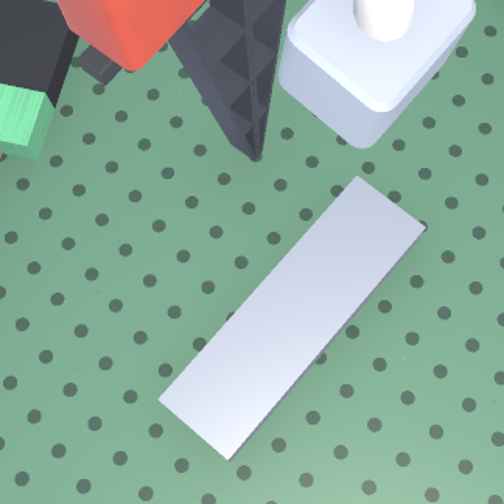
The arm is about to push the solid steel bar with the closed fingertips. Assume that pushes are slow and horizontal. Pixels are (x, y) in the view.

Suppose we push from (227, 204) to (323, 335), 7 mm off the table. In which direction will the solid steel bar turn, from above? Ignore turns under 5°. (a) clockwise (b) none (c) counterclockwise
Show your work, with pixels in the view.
In the view, it goes mostly down.
The center of mass is at (295, 314).
The push's line passes right of the center of mass.
Pushing down, right of the center of mass, turns it clockwise.
Answer: a
